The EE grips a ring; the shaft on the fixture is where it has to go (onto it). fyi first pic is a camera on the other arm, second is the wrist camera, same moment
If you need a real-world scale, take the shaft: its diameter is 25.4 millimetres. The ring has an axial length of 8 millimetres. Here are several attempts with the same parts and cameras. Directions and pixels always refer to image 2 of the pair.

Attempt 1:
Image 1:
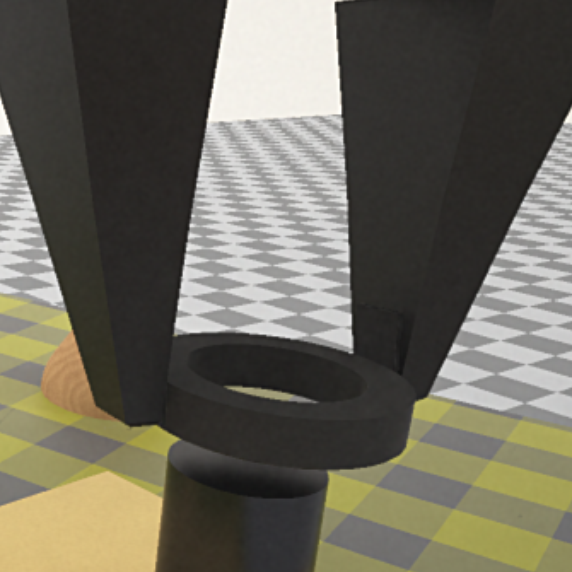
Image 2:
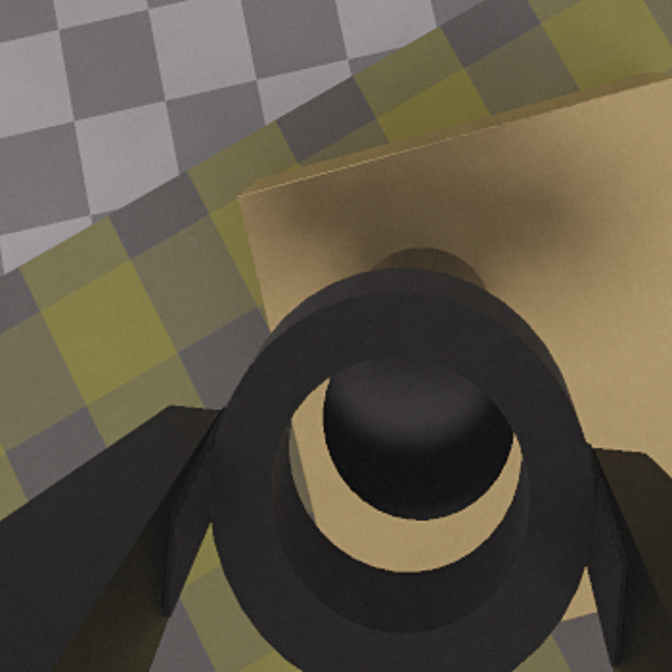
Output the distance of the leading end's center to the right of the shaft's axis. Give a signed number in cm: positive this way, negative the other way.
-0.2
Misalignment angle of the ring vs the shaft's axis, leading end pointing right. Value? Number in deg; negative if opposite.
1

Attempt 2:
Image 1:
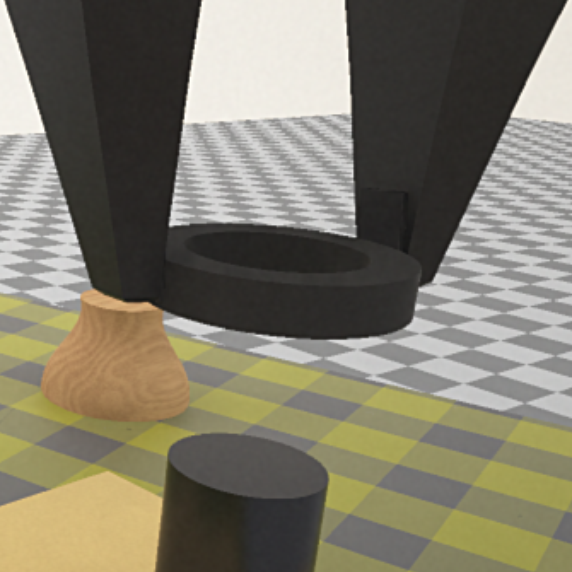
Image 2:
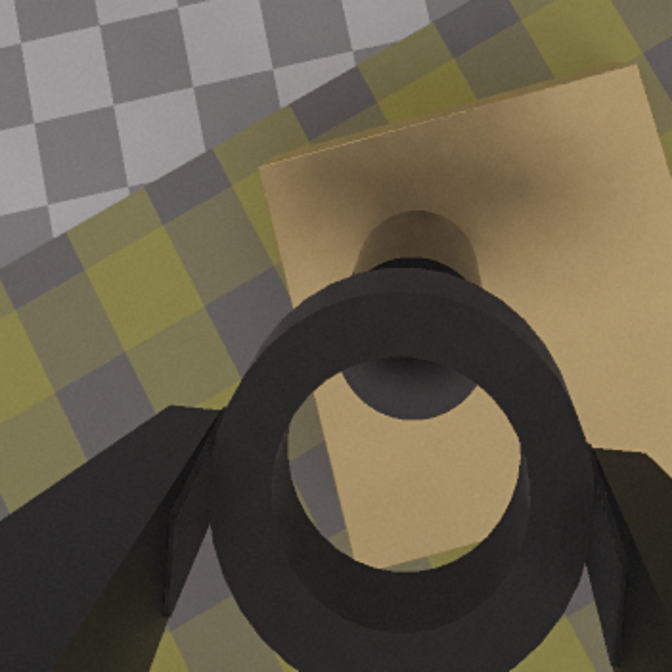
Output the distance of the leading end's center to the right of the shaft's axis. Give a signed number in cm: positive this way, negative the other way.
0.0
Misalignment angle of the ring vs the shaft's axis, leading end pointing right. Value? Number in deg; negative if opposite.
0

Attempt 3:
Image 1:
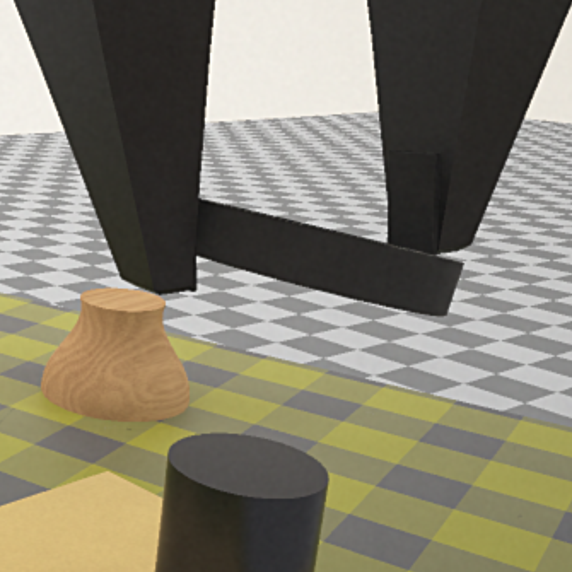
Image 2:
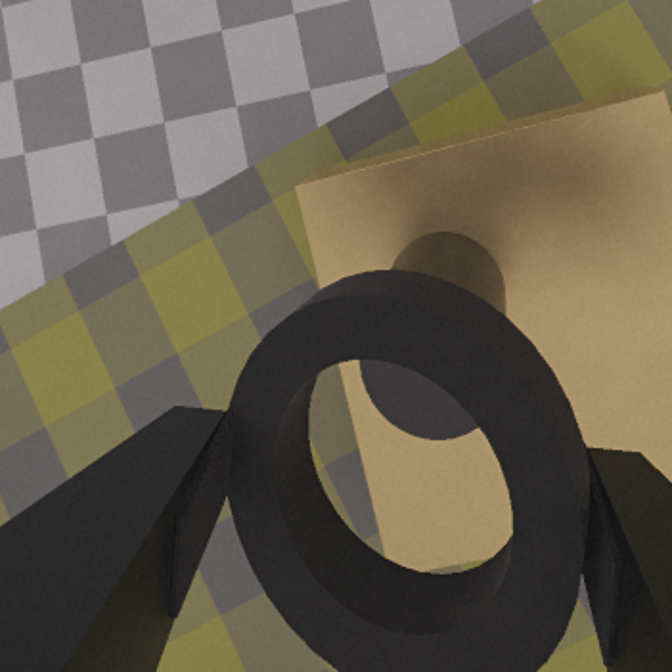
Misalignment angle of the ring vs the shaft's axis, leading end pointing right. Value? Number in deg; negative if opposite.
13

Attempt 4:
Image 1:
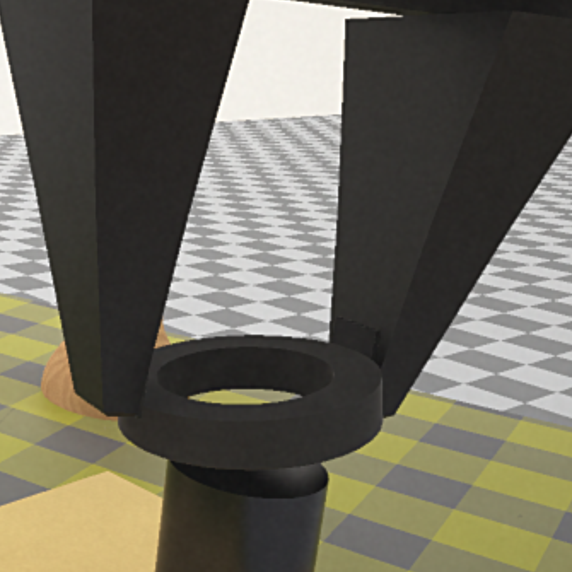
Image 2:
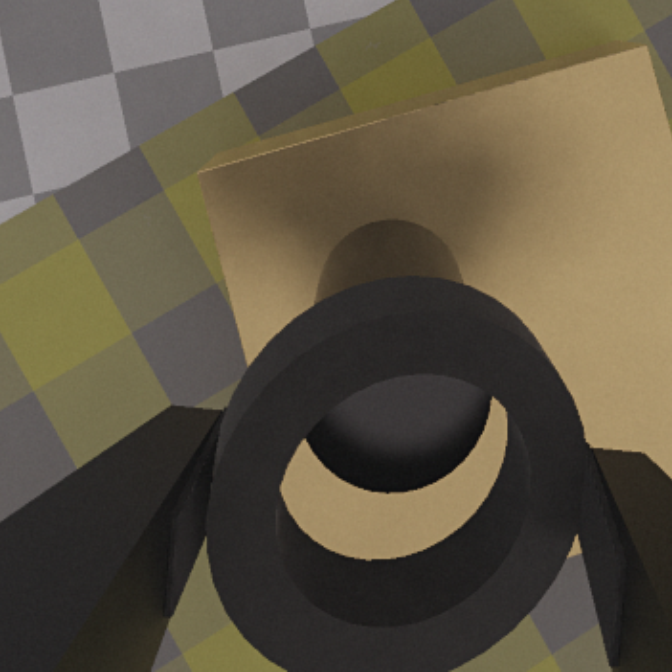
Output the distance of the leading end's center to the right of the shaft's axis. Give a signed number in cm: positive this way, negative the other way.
0.0
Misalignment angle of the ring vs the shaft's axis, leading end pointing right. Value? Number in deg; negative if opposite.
-7

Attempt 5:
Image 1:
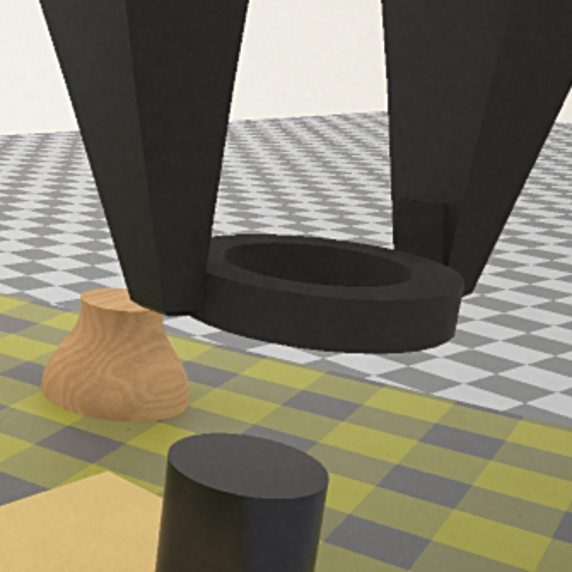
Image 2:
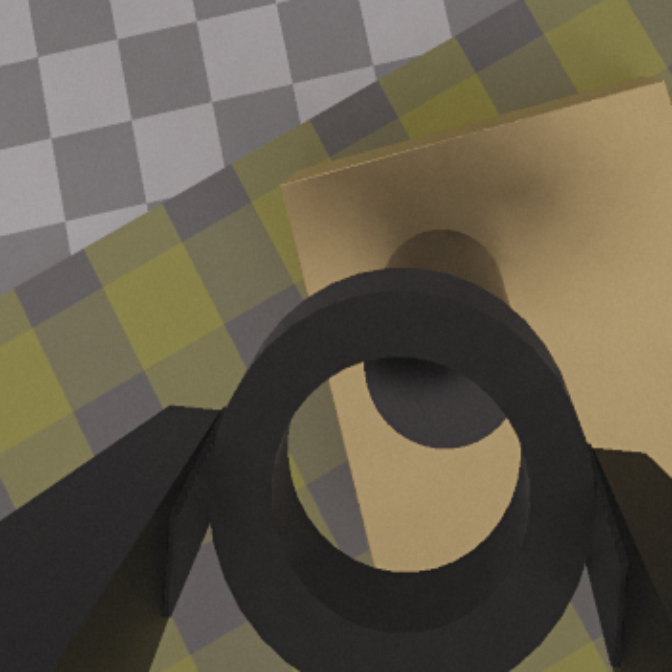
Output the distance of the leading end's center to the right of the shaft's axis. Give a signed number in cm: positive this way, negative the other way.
-0.5
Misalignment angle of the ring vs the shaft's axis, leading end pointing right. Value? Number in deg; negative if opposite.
0

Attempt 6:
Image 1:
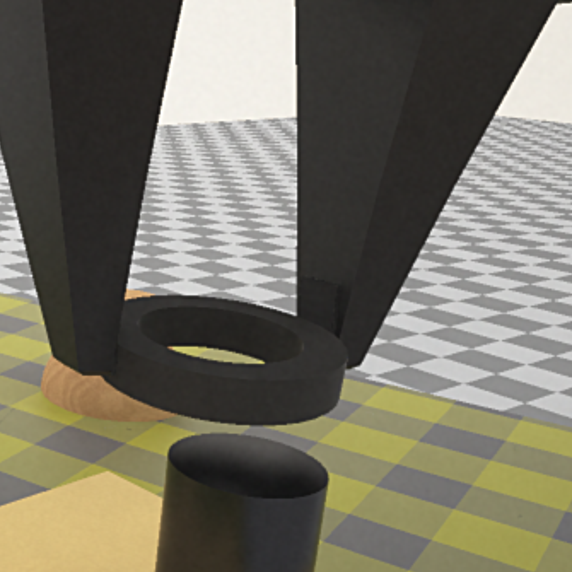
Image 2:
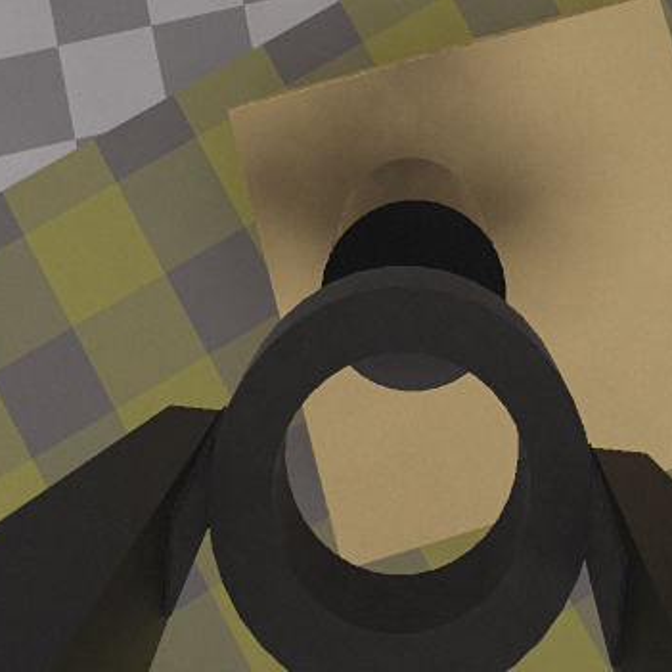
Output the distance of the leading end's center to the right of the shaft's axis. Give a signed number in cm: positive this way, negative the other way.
-0.2
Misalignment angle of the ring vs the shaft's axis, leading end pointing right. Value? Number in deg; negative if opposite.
0
